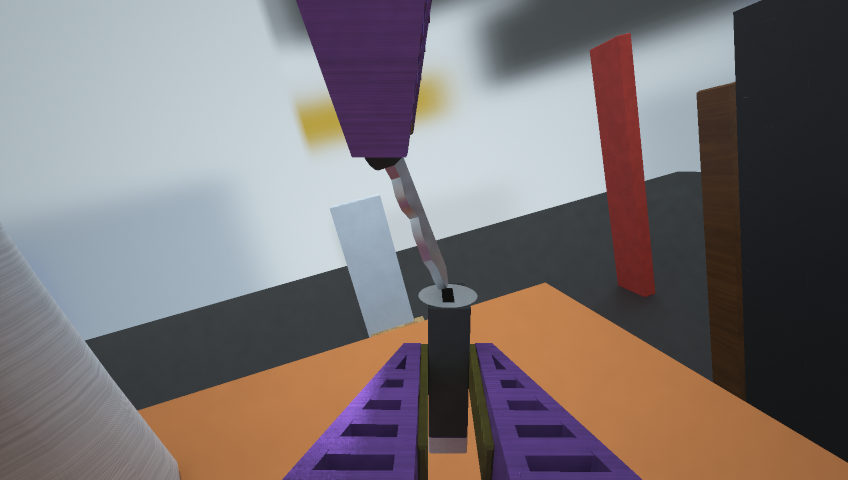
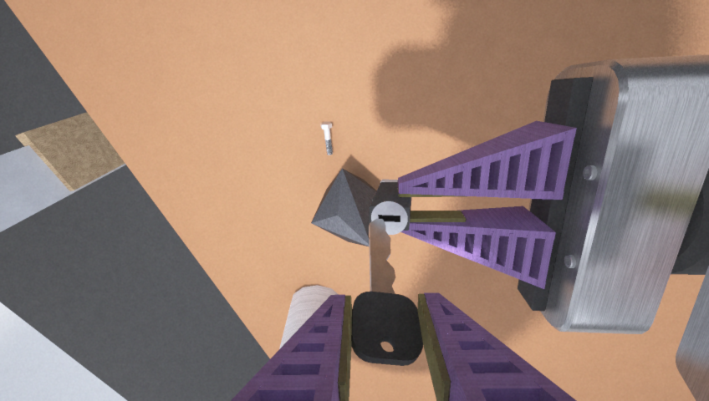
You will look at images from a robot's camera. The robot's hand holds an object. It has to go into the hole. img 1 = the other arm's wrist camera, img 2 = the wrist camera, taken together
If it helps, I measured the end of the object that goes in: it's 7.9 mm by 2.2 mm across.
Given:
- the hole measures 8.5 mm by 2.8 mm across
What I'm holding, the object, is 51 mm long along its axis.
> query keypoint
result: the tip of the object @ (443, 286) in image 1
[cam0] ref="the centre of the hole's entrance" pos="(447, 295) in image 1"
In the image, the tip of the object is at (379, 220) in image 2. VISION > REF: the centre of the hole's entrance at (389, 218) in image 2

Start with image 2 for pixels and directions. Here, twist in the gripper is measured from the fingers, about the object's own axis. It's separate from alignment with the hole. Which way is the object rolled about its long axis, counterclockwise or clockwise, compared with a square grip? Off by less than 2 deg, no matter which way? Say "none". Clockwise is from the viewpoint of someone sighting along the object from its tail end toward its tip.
clockwise
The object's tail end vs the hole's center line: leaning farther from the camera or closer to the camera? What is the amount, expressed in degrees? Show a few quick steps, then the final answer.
Tip at (379, 220)
50 mm back along its center line: (387, 355)
If it were straight, that would be at (351, 307)
The difference has a component of 45.3 px farther from the camera
At about 3.19 px/mm, that's 45.3 / 3.19 = 14.2 mm
Its tail end leans asin(14.2 / 50) = 16° that way, so its tip points closer to the camera
Answer: farther, 16 deg
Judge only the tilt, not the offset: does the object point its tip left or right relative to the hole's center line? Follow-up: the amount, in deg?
left, 14 deg
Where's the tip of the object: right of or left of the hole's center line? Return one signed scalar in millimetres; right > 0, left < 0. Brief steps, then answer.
Tip at (379, 220), hole at (389, 218)
Gap along the axis ≈ 0.7 mm
Pushed straight in, it lands at (379, 220)
Its miss has a component of 8.9 px left
Scale that way ≈ 2.62 px/mm
Offset = 8.9 / 2.62 = 3.4 mm
Answer: -3.4
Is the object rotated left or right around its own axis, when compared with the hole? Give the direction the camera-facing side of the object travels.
right
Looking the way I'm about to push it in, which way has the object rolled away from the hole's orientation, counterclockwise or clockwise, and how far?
Clockwise, 13°.
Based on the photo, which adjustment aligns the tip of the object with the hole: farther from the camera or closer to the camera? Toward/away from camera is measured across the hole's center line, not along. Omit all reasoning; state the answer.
closer
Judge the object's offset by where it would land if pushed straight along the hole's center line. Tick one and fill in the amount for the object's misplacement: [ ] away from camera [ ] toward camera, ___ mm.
Away from camera, 1.8 mm
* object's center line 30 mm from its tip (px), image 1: (398, 173)
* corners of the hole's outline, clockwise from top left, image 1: (441, 288), (452, 288), (454, 302), (442, 302)
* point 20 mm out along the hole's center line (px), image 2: (383, 242)
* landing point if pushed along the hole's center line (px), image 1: (443, 288)
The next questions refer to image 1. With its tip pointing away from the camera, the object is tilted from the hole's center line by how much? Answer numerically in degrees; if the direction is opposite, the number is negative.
+10
